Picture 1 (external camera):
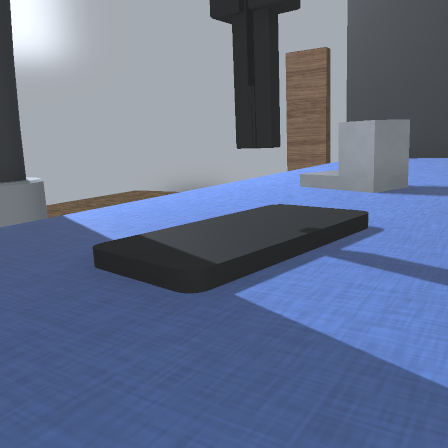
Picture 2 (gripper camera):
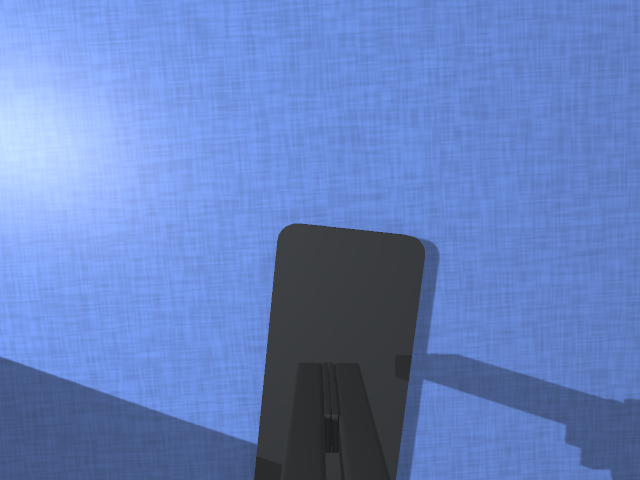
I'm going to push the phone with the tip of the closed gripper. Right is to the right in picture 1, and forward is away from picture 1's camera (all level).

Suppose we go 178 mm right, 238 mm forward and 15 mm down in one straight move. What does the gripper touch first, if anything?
The stepped solid steel block
